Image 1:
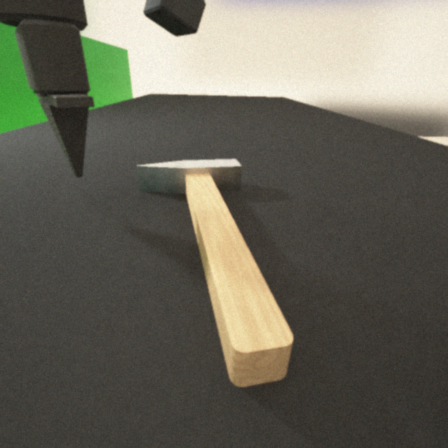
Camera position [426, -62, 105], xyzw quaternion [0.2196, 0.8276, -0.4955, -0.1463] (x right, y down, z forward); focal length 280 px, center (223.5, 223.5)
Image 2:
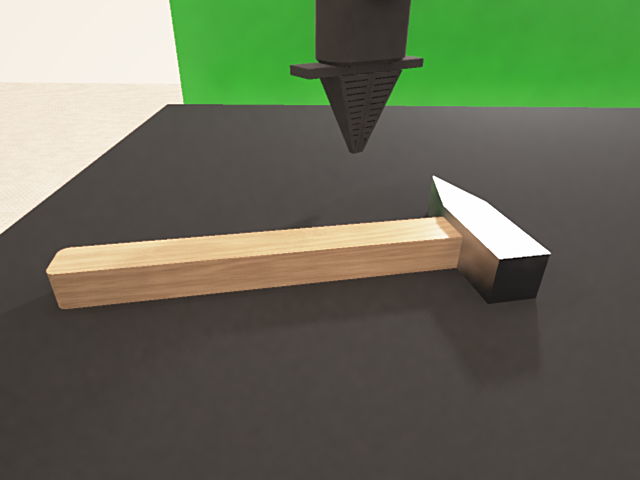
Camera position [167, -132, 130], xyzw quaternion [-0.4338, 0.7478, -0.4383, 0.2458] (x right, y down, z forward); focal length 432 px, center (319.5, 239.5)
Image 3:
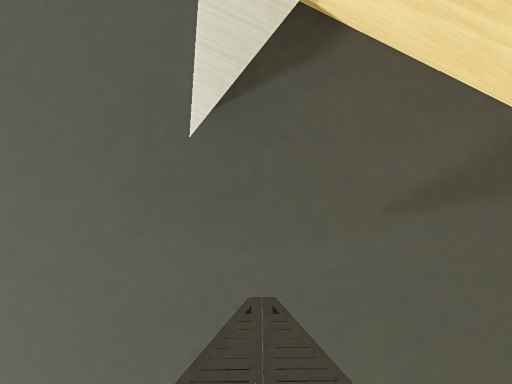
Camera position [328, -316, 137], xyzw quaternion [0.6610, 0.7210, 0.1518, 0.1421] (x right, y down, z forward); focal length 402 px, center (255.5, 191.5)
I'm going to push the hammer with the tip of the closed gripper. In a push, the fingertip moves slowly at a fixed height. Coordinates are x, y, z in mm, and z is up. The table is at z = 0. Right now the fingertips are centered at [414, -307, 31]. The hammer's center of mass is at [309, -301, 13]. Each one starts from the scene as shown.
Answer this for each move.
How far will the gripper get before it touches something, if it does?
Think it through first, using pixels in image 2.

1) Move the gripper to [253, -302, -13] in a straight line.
Path of the gripper's tip: [356, 152] to [529, 335]
Height above the table: 31 mm to -13 mm
After 76 mm, a finger hits the hammer at [439, 194].
Answer: About 76 mm

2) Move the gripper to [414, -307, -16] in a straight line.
Path of the gripper's tip: [356, 152] to [352, 211]
Height above the table: 31 mm to -16 mm
After 32 mm, a finger hits the table at [355, 193].
Answer: About 32 mm
